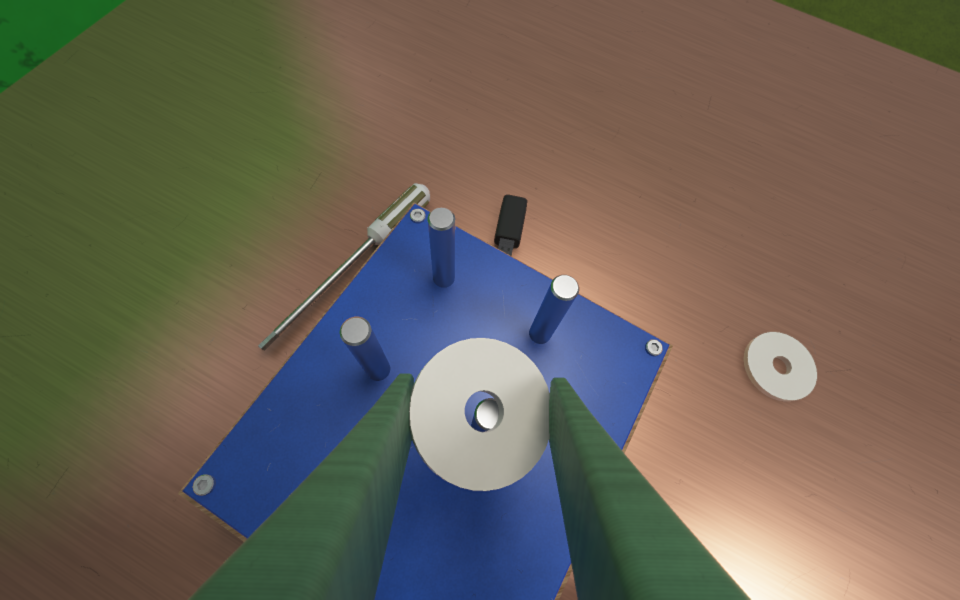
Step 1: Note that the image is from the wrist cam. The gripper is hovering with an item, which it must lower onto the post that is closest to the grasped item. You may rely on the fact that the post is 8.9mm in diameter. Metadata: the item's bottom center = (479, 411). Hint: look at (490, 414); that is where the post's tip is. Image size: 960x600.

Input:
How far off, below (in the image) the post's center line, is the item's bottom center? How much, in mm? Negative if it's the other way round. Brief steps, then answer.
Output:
Bottom at (479, 411), post at (490, 414)
Gap along the axis ≈ 7.4 mm
Pushed straight on, it lands at (478, 416)
Its miss has a component of 2.5 px down in the image
Scale that way ≈ 3.75 px/mm
Offset = 2.5 / 3.75 = 0.7 mm
Answer: 0.7

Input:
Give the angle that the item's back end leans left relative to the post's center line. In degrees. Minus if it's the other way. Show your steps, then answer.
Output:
Bottom at (479, 411)
10 mm back along its center line: (491, 409)
If it were straight, that would be at (482, 404)
The difference has a component of 9.5 px right
At about 4.24 px/mm, that's 9.5 / 4.24 = 2.2 mm
Its back end leans asin(2.2 / 10) = 13° that way, so its bottom points left
Answer: -13
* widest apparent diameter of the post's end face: 28 px
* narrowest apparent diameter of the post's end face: 28 px
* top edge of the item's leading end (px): (482, 341)
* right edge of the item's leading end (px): (546, 413)
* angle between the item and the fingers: 38°
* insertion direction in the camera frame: [-0.06, 0.38, 0.92]
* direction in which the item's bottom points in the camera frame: [-0.29, 0.26, 0.92]
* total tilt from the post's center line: 15°
